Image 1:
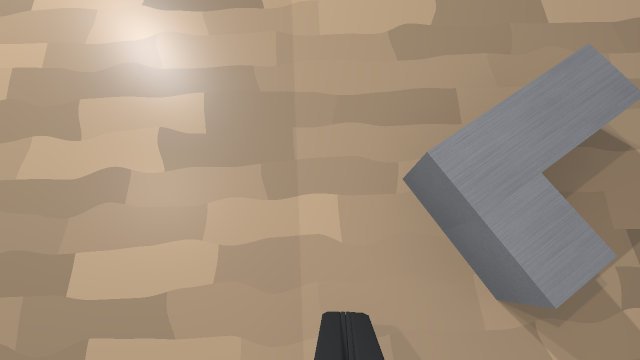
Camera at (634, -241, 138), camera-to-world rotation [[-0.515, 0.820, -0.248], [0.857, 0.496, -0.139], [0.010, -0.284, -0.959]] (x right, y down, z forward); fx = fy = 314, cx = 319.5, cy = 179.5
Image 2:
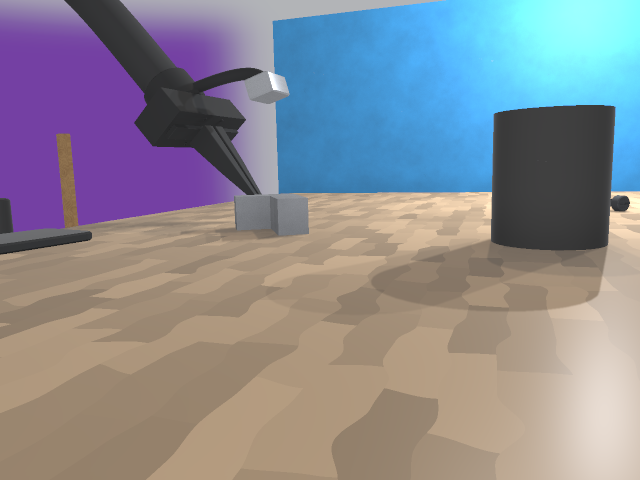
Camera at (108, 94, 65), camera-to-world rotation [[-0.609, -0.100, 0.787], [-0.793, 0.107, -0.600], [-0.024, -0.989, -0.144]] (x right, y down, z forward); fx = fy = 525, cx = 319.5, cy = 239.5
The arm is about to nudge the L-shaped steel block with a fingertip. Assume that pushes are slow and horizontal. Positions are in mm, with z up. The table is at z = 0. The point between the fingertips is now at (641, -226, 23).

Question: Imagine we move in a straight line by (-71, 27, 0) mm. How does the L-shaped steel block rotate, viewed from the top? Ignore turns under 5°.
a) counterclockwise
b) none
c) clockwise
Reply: b

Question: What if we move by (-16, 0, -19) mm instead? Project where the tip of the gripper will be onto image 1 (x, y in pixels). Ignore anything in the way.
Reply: (360, 273)
